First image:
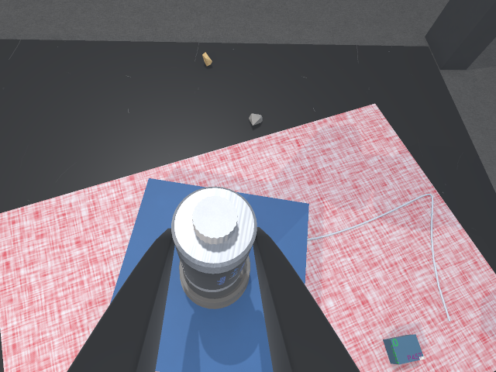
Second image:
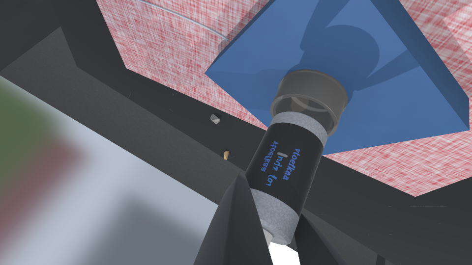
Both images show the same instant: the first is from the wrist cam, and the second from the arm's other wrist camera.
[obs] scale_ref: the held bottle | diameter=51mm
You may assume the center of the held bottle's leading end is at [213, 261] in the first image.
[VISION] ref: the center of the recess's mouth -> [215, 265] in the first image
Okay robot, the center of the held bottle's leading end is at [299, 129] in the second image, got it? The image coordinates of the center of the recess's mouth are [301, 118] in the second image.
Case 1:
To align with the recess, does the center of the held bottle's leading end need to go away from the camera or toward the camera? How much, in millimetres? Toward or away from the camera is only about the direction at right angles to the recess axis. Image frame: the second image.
toward, 1 mm
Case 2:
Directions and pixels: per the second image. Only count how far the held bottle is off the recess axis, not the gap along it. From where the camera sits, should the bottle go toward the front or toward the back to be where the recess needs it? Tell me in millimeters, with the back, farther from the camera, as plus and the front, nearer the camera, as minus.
-1 mm
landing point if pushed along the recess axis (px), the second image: [302, 120]
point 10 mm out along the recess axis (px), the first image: [215, 262]
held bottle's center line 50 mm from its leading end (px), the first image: [213, 245]
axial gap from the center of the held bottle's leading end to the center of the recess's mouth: 11 mm
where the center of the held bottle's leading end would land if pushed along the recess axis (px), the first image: [213, 264]
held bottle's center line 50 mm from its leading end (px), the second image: [278, 176]
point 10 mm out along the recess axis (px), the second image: [298, 127]
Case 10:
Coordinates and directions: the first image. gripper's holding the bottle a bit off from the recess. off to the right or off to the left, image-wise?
to the left
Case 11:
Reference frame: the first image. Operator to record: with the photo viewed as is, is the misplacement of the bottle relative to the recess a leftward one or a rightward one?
Leftward
